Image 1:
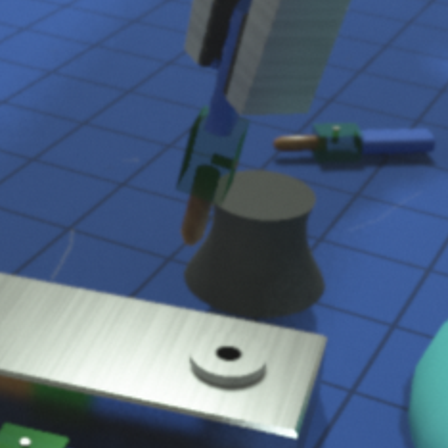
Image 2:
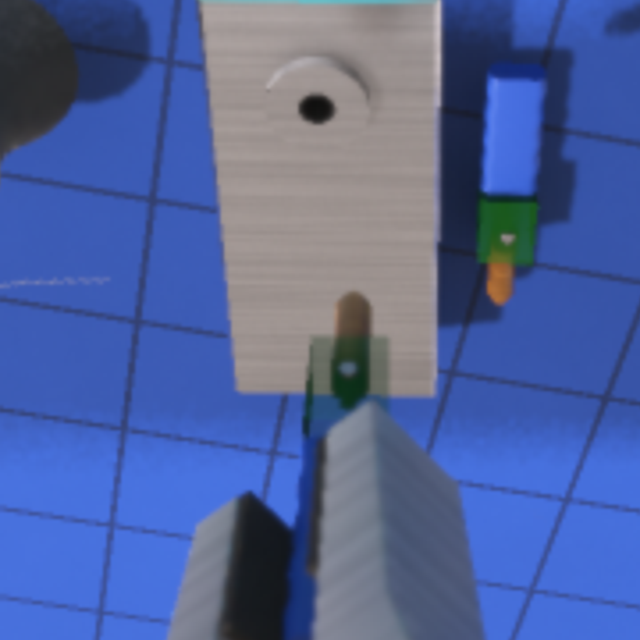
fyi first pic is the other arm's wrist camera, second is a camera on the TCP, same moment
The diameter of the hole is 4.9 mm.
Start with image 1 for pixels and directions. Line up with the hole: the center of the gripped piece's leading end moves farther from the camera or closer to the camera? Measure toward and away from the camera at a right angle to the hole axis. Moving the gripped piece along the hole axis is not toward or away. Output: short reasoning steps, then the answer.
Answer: Image 1: tip at (189, 242), hole at (228, 353)
Image 2: tip at (353, 298), hole at (316, 109)
Let g be the gap along the axis, d the offset away from image 1's camera, and s the offset to the right in image 1
s ≈ -8.7 mm
In image 1 it looks 18.9 mm out along the axis: 0.82 g + 0.57 d + 0.01 s = 18.9
In image 2 it looks 7.8 mm across the axis (right is positive): -0.94 d - 0.35 s = 7.8
Solving: g = 26.7 mm, d = -5.1 mm
Final answer: farther
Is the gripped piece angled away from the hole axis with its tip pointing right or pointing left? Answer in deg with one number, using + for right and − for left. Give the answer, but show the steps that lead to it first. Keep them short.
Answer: Tip at (189, 242)
20 mm back along its center line: (215, 146)
If it were straight, that would be at (196, 139)
The difference has a component of 19.1 px right
At about 5.92 px/mm, that's 19.1 / 5.92 = 3.2 mm
Its back end leans asin(3.2 / 20) = 9° that way, so its tip points left
Final answer: -9
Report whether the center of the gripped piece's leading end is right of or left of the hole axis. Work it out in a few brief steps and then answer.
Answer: Tip at (189, 242), hole at (228, 353)
Gap along the axis ≈ 26.6 mm
Pushed straight in, it lands at (181, 365)
Its miss has a component of 45.9 px left
Scale that way ≈ 5.27 px/mm
Offset = 45.9 / 5.27 = 8.7 mm
Final answer: left
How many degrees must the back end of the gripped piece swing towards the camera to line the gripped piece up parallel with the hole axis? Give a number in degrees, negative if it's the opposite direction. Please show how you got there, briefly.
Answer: If it were straight, the gripped piece would be seen about 60° from end-on
It's seen about 56° from end-on
Its back end leans 60 - 56 = 4° closer to the camera, so its tip points farther from the camera
Final answer: -4
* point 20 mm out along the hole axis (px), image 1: (236, 263)
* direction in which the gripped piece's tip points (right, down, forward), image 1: [-0.20, 0.81, 0.56]
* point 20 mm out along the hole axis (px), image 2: (301, 210)
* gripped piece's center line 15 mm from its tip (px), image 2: (349, 386)
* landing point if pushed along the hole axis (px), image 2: (366, 152)
